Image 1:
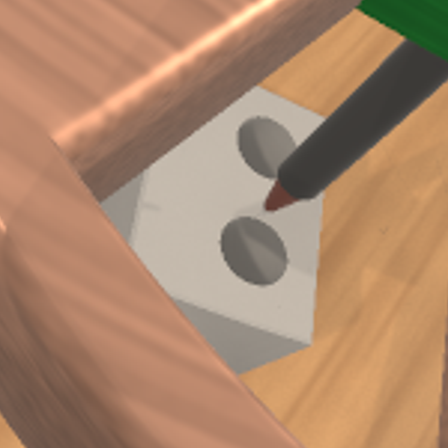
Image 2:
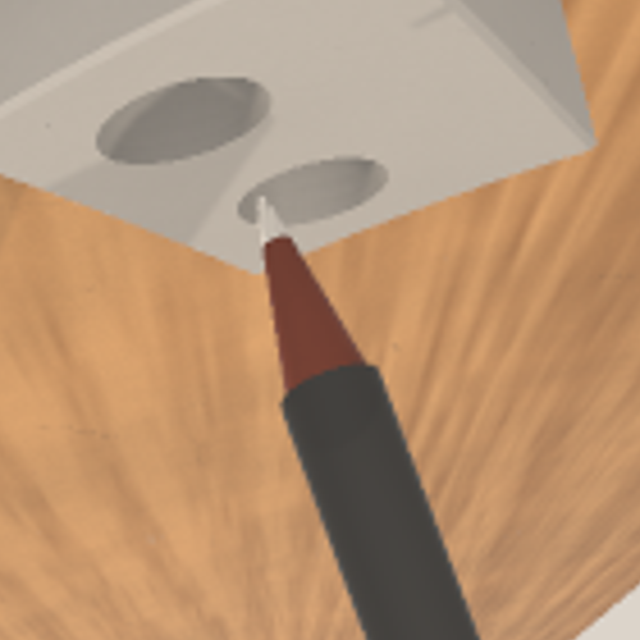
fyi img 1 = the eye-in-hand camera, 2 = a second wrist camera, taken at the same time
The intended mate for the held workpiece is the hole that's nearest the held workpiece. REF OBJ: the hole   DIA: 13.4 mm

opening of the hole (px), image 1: x=254, y=251
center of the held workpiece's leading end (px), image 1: x=260, y=214
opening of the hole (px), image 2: x=184, y=121
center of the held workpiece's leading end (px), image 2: x=260, y=198
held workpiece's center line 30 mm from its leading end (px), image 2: x=378, y=520
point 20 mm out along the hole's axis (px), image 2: x=229, y=337
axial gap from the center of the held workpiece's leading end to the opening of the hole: 8 mm
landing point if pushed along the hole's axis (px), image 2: x=243, y=117
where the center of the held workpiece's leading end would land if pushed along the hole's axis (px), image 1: x=240, y=227
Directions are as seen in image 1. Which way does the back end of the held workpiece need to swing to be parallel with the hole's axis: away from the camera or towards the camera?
away
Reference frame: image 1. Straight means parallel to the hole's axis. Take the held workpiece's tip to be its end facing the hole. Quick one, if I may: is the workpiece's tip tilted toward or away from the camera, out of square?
Away
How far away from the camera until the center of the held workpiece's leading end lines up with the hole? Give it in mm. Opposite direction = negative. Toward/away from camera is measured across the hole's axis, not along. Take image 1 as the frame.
-1
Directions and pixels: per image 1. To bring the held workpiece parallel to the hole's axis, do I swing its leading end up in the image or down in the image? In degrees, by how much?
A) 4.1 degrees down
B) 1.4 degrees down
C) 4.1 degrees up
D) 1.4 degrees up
C
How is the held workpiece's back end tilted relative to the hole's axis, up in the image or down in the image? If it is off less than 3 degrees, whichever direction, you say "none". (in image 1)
up
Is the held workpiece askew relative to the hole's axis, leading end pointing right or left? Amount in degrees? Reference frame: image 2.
left, 5.7 degrees
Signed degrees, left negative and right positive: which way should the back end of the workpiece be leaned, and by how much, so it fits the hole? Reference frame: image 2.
-5.7°
